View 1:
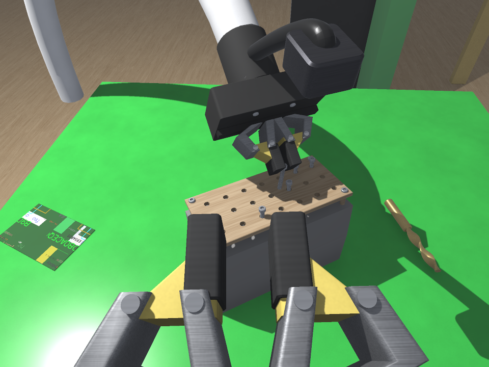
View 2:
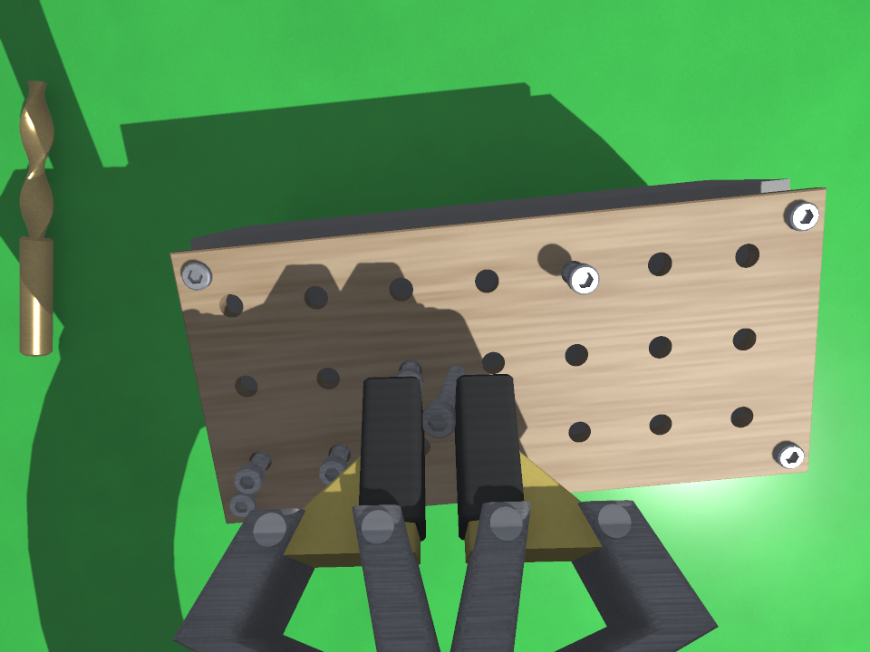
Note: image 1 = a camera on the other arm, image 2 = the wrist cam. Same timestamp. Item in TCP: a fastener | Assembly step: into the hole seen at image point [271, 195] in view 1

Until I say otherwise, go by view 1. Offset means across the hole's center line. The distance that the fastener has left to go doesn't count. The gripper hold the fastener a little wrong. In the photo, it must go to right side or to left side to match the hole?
Left side
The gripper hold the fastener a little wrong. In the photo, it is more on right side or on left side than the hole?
Right side
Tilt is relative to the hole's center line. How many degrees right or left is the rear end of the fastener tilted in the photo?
9° right.
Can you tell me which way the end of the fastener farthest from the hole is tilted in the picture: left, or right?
Right
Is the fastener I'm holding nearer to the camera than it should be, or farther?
It's farther than it should be.
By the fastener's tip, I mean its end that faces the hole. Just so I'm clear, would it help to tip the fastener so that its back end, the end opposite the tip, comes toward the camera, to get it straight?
Yes
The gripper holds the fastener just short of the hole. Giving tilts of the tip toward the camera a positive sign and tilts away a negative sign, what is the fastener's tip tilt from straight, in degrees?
+4°
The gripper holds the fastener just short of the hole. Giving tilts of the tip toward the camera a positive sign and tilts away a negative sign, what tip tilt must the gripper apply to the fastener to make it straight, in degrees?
-4°
